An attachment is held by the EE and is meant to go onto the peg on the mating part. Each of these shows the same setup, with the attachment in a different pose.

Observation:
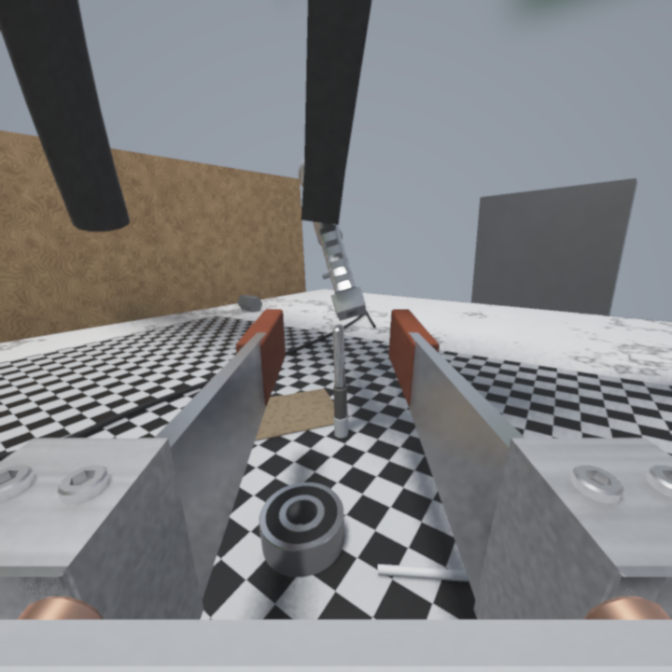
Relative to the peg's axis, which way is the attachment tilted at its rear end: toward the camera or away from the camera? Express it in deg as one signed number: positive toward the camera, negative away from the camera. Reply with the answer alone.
-25

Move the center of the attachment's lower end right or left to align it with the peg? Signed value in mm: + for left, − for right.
7

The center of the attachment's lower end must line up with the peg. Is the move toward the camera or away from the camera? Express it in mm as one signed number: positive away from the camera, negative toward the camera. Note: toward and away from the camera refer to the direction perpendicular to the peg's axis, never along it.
0

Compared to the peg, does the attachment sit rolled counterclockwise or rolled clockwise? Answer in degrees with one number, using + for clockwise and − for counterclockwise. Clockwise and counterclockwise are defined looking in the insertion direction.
-3

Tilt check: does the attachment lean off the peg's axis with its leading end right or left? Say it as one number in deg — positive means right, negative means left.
14

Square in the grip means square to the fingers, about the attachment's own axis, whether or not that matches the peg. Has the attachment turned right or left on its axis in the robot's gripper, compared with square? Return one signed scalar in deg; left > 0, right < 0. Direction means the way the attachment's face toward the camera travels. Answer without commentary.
-7

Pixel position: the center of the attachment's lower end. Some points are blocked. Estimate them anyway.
[352, 313]

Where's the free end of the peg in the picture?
[338, 326]

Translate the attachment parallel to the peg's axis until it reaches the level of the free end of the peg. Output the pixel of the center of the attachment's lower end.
[352, 325]

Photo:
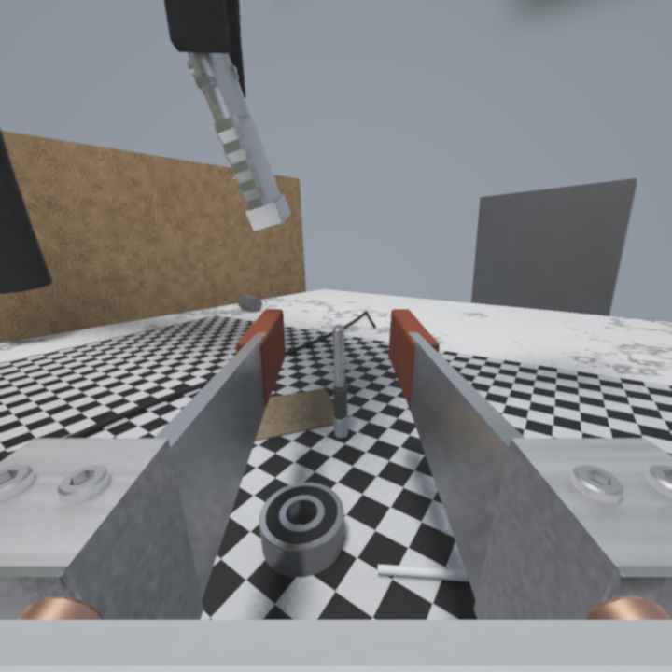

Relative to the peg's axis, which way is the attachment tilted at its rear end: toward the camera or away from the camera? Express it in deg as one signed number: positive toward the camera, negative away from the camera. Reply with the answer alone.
14

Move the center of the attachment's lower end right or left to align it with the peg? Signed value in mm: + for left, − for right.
-28

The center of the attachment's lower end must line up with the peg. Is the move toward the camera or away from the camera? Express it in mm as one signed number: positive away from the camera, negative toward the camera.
-7

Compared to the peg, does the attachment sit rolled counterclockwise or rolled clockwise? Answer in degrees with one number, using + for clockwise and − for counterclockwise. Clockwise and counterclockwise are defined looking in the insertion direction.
0

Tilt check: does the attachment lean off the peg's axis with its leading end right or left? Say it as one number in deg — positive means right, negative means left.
16

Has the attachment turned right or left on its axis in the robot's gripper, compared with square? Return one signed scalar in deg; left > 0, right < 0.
14

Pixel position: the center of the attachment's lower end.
[273, 222]

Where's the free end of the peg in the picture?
[338, 326]

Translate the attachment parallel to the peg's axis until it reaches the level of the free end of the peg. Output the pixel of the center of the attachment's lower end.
[281, 326]
